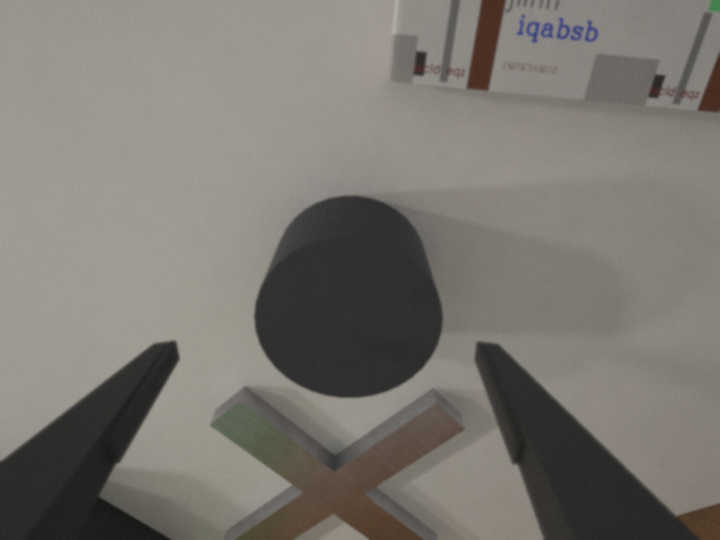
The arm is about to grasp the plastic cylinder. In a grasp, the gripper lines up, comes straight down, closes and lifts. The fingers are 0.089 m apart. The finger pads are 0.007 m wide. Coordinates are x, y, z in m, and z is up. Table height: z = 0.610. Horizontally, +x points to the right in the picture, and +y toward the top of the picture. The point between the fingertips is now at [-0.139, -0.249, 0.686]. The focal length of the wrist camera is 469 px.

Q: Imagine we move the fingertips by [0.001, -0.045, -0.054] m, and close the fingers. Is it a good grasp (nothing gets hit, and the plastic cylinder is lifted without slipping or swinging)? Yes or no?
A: No

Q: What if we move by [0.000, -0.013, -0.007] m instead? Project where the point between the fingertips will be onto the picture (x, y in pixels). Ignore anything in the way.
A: [329, 369]

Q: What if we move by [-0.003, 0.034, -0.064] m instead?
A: [327, 182]

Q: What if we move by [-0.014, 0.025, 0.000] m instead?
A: [274, 276]

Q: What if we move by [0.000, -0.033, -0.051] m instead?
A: [337, 343]
